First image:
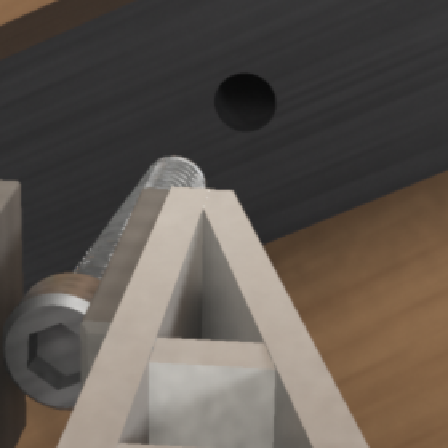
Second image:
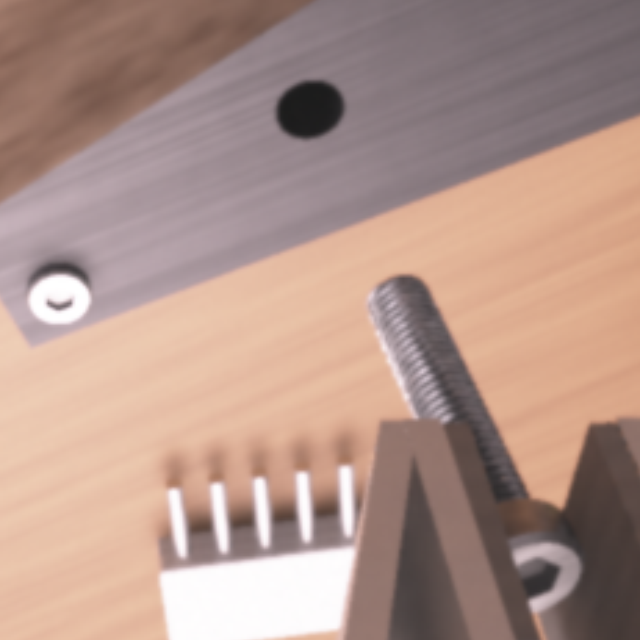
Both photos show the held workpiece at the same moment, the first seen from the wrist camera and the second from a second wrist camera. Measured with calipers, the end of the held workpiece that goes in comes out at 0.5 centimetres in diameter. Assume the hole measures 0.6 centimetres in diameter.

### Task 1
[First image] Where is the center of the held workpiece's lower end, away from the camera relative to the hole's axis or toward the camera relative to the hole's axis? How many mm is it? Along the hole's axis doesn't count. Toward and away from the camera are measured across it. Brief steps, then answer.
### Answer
The first image: tip at (176, 184), hole at (245, 102)
The second image: tip at (397, 297), hole at (310, 109)
Let g be the gap along the axis, d the offset away from the first image's camera, and s the offset to the right in the first image
s ≈ -3.3 mm
In the first image it looks 7.8 mm out along the axis: 0.34 g + 0.94 d + 0.03 s = 7.8
In the second image it looks 15.4 mm out along the axis: 0.55 g - 0.66 d - 0.51 s = 15.4
Solving: g = 24.4 mm, d = -0.4 mm
Answer: 0.4 mm toward

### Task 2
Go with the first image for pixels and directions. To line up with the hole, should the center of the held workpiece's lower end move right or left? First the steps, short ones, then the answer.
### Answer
Tip at (176, 184), hole at (245, 102)
Gap along the axis ≈ 24.4 mm
Pushed straight in, it lands at (214, 87)
Its miss has a component of 33.8 px left
Scale that way ≈ 10.38 px/mm
Offset = 33.8 / 10.38 = 3.3 mm
Answer: Right

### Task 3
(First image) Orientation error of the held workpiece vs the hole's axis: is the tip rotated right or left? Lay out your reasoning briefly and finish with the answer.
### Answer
Tip at (176, 184)
20 mm back along its center line: (101, 295)
If it were straight, that would be at (130, 301)
The difference has a component of 30.0 px left
At about 15.36 px/mm, that's 30.0 / 15.36 = 2.0 mm
Its tail end leans asin(2.0 / 20) = 6° that way, so its tip points right
Answer: Right

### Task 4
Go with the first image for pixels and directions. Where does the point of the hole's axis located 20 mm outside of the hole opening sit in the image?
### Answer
(220, 181)

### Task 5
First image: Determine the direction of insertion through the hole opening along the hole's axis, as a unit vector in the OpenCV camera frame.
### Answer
[0.05, -0.27, 0.96]

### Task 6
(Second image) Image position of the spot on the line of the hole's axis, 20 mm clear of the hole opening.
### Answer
(350, 248)

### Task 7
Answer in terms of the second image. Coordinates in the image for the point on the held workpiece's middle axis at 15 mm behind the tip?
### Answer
(460, 434)

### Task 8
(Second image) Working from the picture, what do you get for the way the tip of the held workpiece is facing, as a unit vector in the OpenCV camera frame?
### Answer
[-0.15, -0.62, 0.77]

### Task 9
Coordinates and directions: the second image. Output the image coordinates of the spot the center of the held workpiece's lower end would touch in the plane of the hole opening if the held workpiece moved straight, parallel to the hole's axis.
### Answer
(342, 123)

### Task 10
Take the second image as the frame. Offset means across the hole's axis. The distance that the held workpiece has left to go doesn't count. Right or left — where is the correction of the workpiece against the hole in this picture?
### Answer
Left

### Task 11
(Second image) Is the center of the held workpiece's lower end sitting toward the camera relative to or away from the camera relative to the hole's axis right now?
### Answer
Away
